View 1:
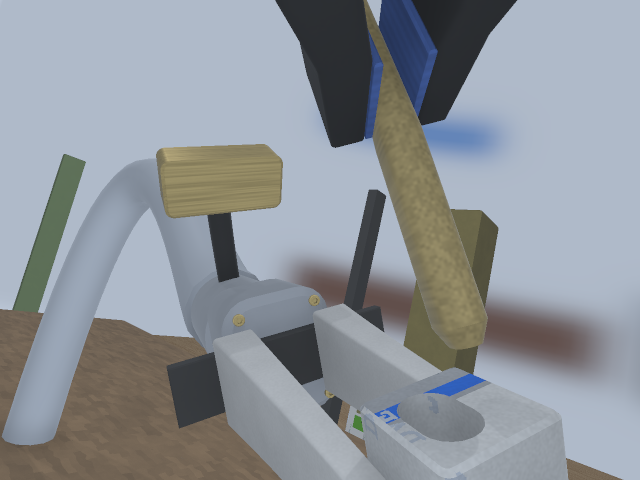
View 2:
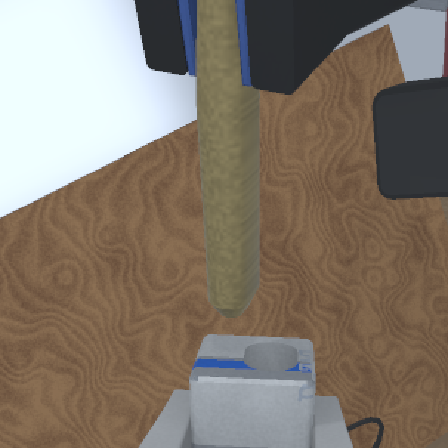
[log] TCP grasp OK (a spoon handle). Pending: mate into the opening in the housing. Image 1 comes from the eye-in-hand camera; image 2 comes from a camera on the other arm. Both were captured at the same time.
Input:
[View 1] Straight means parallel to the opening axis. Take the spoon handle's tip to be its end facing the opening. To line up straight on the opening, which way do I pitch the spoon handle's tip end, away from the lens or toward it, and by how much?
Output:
Away from the lens, 13°
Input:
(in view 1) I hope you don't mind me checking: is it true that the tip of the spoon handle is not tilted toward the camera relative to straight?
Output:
No
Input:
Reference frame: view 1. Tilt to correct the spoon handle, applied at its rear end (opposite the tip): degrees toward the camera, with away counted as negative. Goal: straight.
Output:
13°
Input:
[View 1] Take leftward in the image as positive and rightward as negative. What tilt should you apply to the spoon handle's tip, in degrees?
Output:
10°
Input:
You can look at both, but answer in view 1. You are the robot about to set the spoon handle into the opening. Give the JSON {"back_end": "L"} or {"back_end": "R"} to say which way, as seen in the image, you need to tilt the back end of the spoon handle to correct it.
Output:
{"back_end": "R"}
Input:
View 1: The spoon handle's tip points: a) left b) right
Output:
b
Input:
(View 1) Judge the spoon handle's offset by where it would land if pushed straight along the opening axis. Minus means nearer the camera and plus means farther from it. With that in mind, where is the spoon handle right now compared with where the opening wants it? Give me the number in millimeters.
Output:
+5.1 mm
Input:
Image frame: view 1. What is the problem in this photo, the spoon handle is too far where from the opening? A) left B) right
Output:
B
